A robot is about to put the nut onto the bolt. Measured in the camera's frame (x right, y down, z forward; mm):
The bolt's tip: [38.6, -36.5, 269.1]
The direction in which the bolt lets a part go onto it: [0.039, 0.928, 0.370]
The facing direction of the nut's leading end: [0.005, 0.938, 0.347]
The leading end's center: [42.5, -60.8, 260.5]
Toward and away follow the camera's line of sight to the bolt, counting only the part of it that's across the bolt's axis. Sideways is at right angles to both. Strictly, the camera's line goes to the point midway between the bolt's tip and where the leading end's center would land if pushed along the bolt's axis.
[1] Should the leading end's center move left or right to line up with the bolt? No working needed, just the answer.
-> Left
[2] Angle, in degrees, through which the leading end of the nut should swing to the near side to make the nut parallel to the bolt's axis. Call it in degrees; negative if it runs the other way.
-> -2
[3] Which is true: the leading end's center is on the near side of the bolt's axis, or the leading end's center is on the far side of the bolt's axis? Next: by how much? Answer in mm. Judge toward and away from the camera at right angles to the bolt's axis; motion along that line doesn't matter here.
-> 1.7 mm to the far side
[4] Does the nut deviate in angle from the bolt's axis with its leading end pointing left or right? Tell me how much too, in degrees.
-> 2 deg left
